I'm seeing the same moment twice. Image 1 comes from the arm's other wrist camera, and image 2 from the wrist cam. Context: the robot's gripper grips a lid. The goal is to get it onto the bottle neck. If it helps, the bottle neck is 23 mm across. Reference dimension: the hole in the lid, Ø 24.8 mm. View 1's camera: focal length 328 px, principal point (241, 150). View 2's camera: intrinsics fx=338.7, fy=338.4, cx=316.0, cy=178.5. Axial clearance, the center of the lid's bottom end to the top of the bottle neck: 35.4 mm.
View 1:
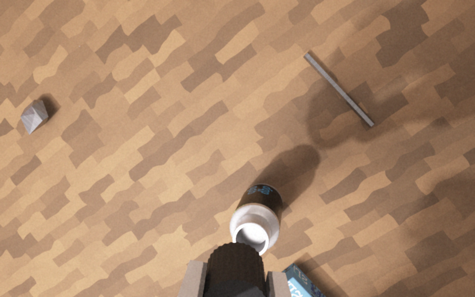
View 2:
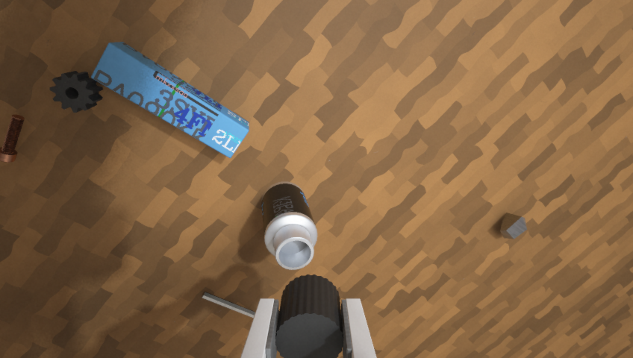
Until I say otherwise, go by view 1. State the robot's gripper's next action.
Swing the lid's tail end 11° left and 4° to the near side, pivoting on its leading end. Shift the lid 3 mm right and 2 mm to the far side. Then push it straight on.
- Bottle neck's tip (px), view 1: (250, 240)
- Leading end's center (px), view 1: (235, 266)
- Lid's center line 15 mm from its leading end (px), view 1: (234, 287)
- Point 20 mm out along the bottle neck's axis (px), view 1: (245, 256)
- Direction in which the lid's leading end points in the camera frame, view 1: [0.00, -0.30, 0.95]
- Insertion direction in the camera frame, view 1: [0.17, -0.18, 0.97]
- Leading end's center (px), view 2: (310, 299)
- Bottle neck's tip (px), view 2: (294, 254)
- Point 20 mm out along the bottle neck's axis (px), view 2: (299, 276)
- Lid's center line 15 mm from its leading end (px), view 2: (310, 320)
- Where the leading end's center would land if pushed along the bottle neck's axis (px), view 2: (300, 256)
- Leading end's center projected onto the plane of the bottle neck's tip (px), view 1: (246, 236)
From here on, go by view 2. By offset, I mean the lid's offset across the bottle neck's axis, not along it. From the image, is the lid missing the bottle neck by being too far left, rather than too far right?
No
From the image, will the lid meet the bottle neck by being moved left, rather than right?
Yes
